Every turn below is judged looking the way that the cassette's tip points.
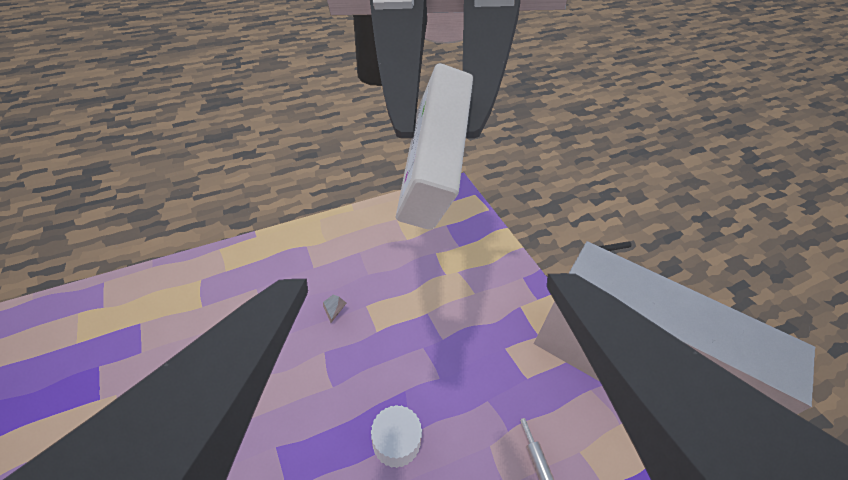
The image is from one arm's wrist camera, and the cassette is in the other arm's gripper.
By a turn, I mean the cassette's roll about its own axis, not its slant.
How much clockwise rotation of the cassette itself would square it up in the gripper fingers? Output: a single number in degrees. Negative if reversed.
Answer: 21
